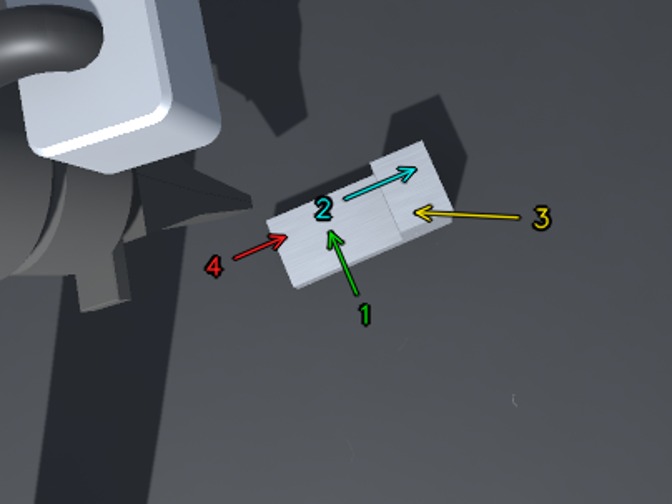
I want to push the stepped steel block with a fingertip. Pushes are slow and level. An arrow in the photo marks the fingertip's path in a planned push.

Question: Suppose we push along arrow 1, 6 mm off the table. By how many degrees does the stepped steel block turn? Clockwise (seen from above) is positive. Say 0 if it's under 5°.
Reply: 28
